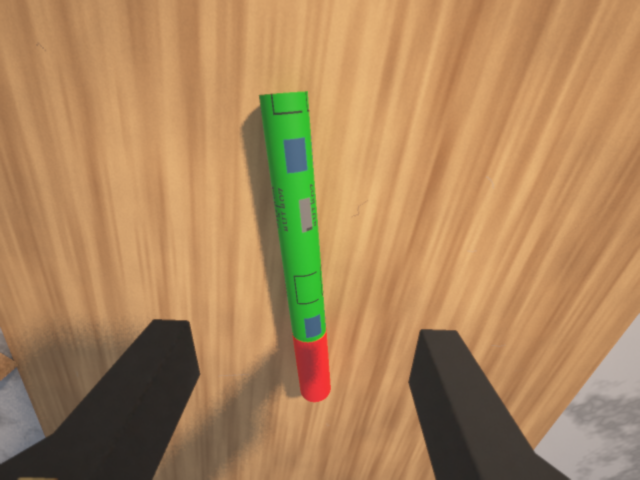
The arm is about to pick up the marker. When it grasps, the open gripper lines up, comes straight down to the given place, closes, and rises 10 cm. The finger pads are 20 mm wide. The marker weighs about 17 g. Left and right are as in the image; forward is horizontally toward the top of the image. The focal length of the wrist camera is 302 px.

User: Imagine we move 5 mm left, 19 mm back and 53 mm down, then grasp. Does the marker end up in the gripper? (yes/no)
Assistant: yes

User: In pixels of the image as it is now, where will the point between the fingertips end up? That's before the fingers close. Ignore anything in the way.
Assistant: [303, 294]
